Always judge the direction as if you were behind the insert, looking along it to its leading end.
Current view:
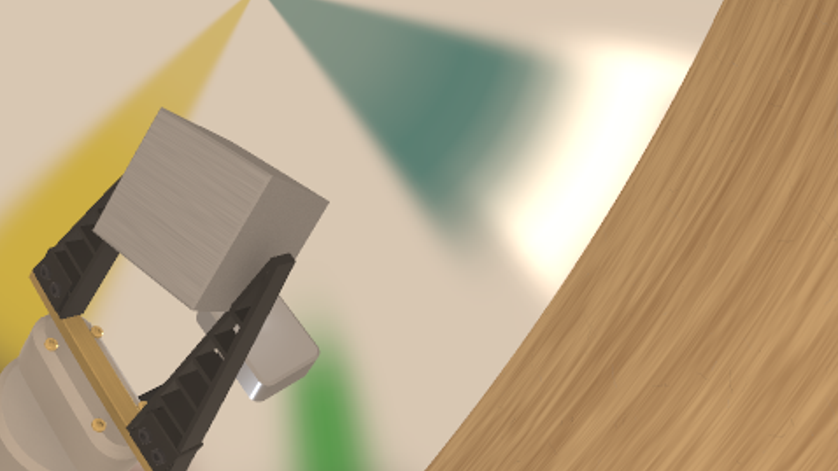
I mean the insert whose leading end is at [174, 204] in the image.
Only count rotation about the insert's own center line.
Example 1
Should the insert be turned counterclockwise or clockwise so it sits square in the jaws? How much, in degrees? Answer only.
Counterclockwise, 17°
